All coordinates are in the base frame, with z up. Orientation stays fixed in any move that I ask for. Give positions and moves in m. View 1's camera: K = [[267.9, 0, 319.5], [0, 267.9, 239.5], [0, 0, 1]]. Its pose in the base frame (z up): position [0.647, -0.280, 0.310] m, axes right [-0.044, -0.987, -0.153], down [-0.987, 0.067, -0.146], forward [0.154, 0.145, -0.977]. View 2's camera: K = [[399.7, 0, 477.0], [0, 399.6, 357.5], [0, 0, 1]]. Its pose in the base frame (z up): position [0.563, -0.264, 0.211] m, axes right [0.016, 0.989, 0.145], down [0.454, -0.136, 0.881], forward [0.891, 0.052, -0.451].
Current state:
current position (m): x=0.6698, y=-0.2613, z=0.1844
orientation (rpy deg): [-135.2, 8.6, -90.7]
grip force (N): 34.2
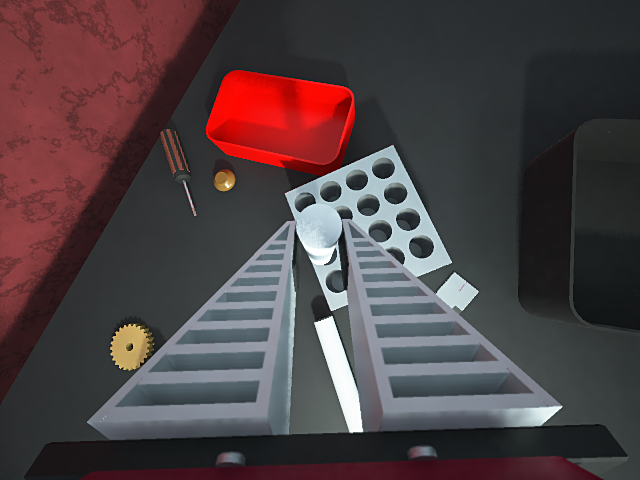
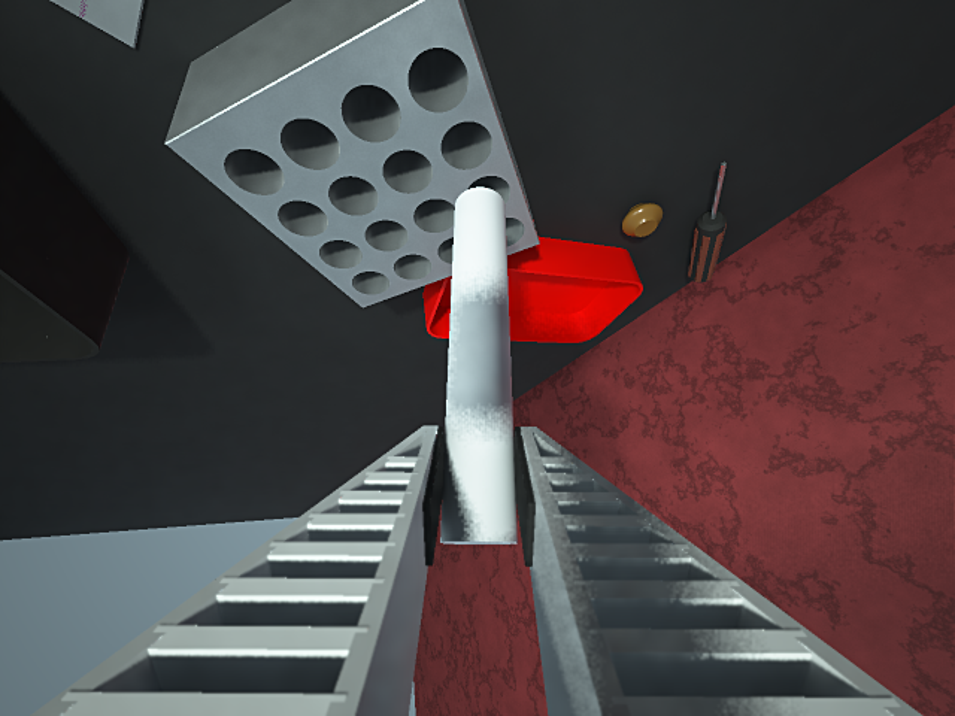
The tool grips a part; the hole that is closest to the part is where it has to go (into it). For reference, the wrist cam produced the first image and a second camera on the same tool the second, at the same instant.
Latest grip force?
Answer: 34.2 N

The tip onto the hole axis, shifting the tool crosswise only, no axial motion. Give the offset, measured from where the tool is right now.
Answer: x=0.0036, y=0.0002, z=0.0000
